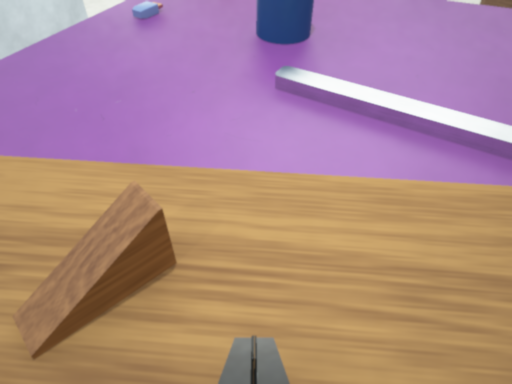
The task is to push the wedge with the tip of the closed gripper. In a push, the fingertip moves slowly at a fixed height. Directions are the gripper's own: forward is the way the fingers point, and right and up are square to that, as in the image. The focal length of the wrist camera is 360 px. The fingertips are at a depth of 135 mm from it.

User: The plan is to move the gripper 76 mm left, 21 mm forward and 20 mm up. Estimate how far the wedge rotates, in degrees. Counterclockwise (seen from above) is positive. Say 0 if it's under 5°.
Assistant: -32

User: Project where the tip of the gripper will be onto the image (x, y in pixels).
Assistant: (78, 283)

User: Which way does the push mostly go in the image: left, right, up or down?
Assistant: left
